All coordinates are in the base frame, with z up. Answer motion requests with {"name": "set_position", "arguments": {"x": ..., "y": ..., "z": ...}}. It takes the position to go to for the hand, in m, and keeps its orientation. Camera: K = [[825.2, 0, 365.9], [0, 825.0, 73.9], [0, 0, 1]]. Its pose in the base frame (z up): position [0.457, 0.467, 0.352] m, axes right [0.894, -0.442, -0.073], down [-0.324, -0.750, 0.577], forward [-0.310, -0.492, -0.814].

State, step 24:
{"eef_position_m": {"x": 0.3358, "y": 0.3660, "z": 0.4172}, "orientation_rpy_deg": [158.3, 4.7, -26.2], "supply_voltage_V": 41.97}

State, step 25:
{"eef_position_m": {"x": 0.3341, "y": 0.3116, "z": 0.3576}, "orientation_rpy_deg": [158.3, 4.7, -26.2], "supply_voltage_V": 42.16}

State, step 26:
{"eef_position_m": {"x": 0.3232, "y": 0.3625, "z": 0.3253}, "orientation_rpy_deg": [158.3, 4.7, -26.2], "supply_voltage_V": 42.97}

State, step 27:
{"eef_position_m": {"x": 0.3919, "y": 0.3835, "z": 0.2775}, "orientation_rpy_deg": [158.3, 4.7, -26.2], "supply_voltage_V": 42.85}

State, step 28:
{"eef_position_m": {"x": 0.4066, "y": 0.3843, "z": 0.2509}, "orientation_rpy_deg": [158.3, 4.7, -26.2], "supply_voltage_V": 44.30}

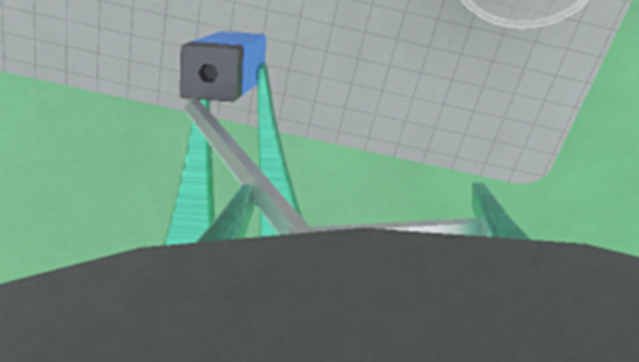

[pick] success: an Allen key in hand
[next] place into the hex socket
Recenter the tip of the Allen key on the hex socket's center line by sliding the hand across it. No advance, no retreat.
{"name": "set_position", "arguments": {"x": 0.4126, "y": 0.3894, "z": 0.2472}}
